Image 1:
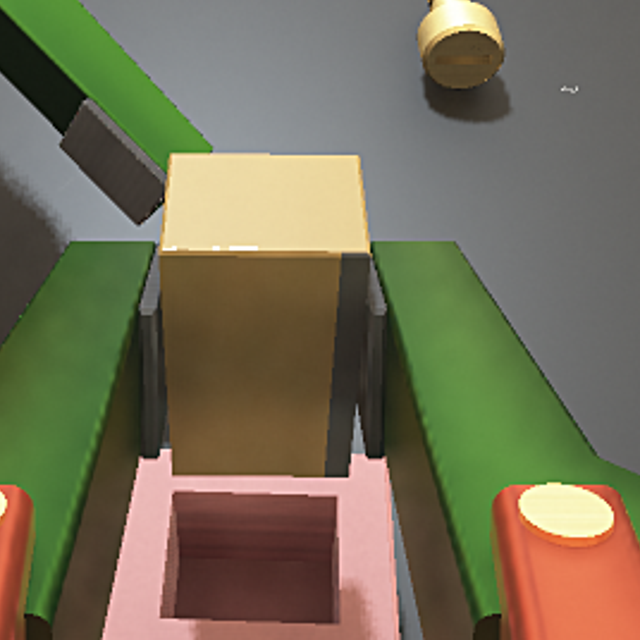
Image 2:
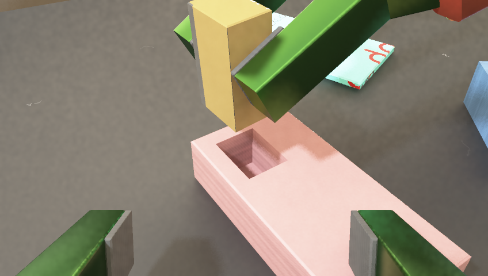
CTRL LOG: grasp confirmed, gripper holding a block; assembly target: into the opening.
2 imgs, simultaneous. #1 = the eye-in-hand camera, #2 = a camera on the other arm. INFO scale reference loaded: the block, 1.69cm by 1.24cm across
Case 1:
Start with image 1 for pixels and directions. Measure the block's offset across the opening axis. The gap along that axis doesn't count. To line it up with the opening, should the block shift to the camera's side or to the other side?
the camera's side

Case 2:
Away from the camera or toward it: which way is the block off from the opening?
away

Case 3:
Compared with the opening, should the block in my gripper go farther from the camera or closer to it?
It should go closer to the camera.

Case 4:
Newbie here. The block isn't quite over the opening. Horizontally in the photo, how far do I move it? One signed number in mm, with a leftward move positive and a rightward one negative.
+0.9 mm

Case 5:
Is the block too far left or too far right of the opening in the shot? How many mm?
Right, 0.9 mm

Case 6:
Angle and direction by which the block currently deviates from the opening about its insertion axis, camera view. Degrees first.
2° counterclockwise

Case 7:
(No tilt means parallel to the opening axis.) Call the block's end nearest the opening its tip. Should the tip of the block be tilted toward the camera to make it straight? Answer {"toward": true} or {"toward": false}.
{"toward": false}

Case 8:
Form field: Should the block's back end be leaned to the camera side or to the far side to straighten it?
The back end should be leaned 3° to the camera side.
